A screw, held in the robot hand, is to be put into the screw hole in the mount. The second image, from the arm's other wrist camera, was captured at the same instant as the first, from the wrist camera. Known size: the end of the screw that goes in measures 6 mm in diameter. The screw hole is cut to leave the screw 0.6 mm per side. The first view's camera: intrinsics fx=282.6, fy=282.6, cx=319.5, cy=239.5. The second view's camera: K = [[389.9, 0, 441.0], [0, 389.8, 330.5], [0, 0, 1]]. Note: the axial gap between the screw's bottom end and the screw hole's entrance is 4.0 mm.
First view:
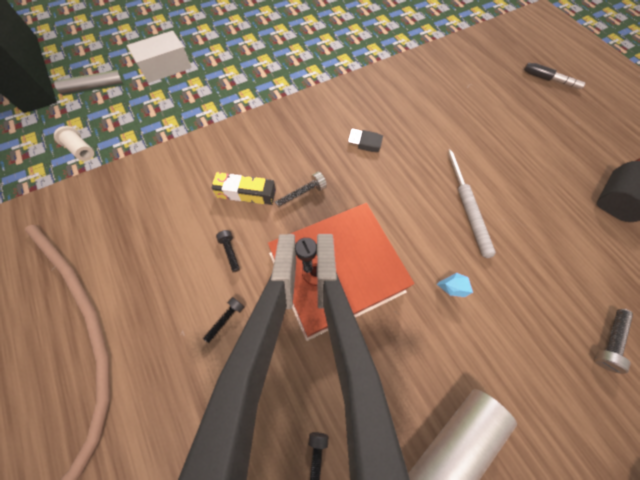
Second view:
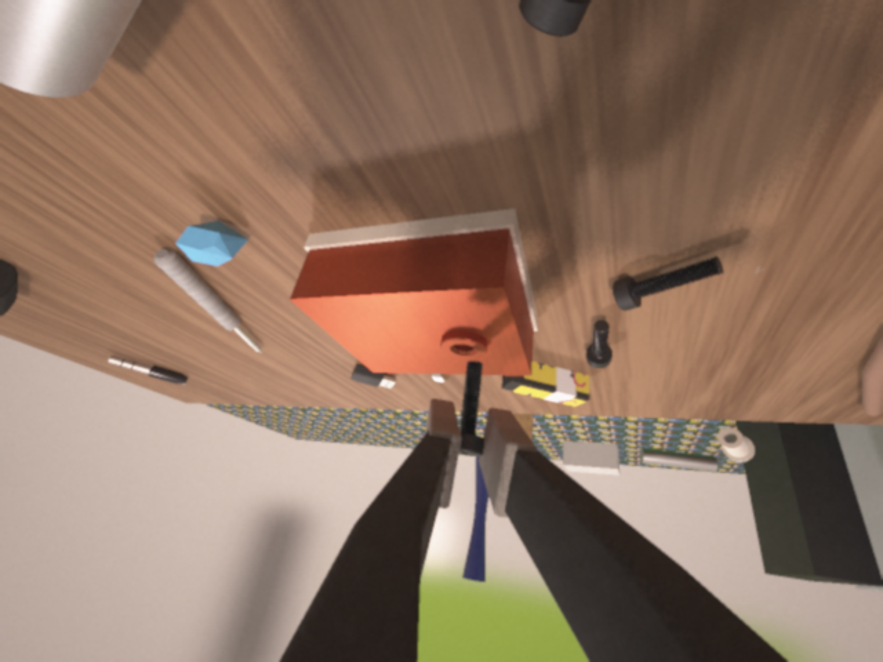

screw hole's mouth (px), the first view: (315, 270)
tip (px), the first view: (307, 268)
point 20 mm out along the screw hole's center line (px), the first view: (316, 260)
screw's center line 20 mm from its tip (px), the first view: (306, 255)
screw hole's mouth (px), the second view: (463, 350)
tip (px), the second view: (475, 363)
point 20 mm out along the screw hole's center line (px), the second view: (455, 404)
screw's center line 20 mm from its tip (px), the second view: (468, 420)
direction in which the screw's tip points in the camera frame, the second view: [0.14, -0.91, 0.40]
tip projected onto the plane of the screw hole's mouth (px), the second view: (476, 352)
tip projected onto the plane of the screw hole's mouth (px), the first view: (307, 270)

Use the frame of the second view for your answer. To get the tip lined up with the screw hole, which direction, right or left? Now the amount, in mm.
4.6 mm left

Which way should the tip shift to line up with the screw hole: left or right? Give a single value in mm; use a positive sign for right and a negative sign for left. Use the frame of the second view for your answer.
-4.6

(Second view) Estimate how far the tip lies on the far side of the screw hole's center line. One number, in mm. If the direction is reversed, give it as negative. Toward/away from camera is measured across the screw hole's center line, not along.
+0.8

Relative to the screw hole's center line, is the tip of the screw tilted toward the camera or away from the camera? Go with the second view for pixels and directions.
toward

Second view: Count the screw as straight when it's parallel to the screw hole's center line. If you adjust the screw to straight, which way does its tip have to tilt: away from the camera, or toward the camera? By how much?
Away from the camera, 3.8 degrees

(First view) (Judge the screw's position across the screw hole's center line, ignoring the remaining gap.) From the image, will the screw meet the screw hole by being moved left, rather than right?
No
